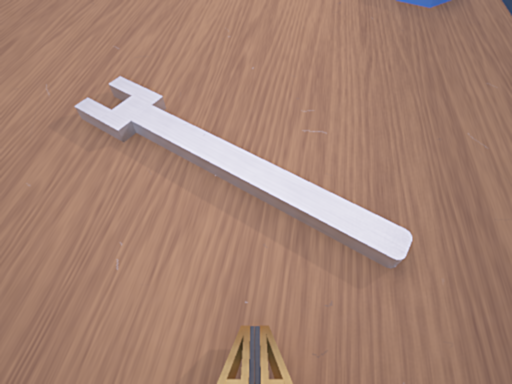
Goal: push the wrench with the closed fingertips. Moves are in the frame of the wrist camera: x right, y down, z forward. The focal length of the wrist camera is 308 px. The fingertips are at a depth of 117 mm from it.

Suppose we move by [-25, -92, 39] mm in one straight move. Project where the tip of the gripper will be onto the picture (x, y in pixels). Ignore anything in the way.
[205, 116]

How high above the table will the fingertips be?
26 mm

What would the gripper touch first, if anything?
Nothing

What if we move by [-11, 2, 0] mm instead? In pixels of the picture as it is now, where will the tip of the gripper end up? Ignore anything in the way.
[225, 340]

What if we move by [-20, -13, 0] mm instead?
[203, 300]
